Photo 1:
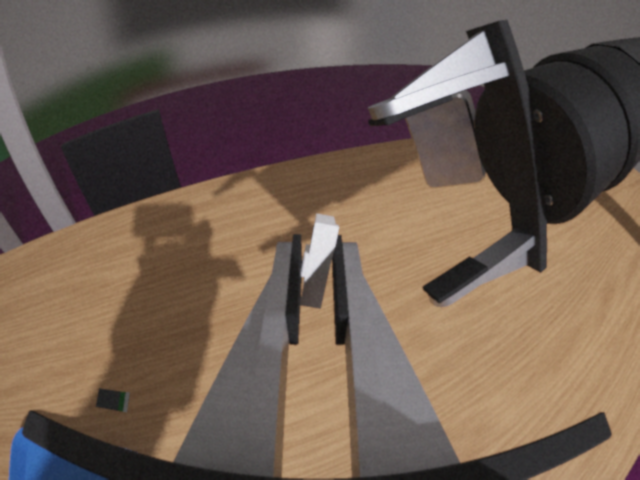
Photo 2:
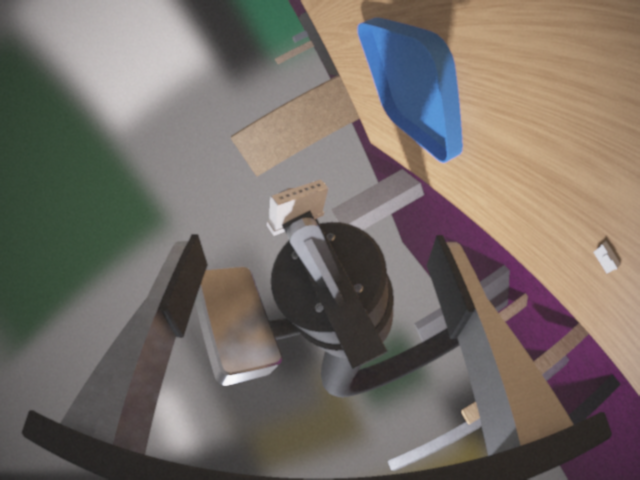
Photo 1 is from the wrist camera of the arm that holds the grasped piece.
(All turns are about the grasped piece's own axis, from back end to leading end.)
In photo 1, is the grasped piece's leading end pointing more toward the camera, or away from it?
away

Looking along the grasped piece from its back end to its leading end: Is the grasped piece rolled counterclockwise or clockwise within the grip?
clockwise
